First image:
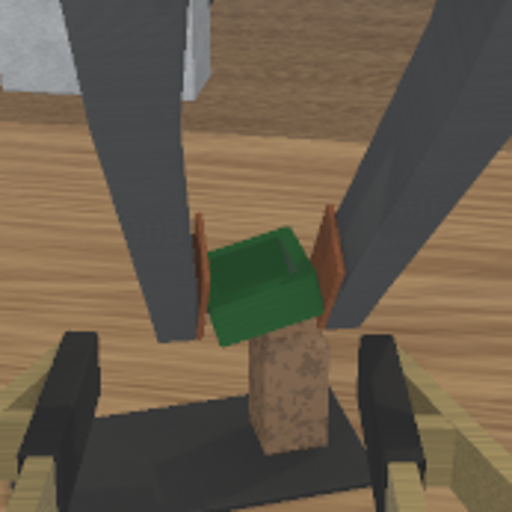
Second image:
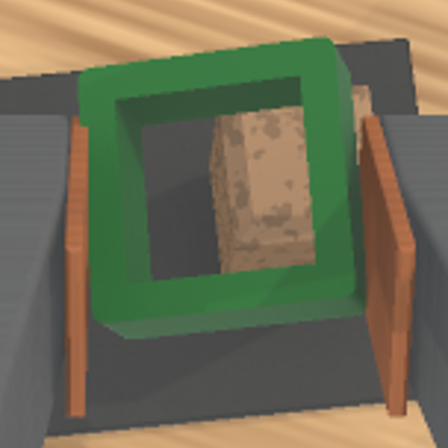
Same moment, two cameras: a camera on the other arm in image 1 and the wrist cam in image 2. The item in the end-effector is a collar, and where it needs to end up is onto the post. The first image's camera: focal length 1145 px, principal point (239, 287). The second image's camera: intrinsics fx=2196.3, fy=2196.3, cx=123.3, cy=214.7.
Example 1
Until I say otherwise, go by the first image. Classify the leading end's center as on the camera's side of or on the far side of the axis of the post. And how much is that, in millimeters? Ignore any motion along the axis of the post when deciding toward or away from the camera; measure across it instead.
Camera's side, 7.8 mm
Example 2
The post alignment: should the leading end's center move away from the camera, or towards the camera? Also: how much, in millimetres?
Away, 7.8 mm
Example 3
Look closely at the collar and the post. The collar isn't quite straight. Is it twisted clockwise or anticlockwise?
clockwise
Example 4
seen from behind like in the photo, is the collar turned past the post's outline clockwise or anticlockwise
clockwise
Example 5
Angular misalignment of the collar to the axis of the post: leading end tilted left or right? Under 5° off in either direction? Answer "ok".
Right
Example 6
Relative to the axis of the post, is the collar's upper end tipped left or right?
Left
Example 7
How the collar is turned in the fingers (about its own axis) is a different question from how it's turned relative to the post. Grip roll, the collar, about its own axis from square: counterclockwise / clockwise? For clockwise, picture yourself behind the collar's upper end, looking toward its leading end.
Counterclockwise
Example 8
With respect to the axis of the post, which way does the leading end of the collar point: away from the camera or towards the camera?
Away
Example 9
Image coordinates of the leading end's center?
(261, 304)
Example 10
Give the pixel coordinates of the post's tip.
(288, 325)
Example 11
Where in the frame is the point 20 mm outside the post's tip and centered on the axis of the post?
(289, 248)
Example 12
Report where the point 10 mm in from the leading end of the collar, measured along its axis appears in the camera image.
(251, 266)
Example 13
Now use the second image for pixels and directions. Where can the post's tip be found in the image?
(303, 160)
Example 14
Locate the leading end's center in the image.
(235, 203)
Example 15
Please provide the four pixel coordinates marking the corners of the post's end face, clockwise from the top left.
(241, 111), (353, 100), (367, 210), (254, 221)
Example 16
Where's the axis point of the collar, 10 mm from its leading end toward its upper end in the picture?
(213, 180)
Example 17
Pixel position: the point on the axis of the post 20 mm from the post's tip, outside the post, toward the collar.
(320, 108)
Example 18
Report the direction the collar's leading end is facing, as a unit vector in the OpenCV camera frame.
[0.24, 0.20, 0.95]
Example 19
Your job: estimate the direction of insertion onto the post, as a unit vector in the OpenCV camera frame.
[0.01, 0.21, 0.98]
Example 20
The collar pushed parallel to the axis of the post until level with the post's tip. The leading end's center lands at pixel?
(231, 225)
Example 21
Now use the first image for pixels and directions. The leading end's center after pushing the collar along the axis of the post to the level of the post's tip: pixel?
(261, 343)
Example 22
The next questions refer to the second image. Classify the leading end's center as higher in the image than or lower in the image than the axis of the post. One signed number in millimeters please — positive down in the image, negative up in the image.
6.6
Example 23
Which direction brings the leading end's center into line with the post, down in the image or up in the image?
Up
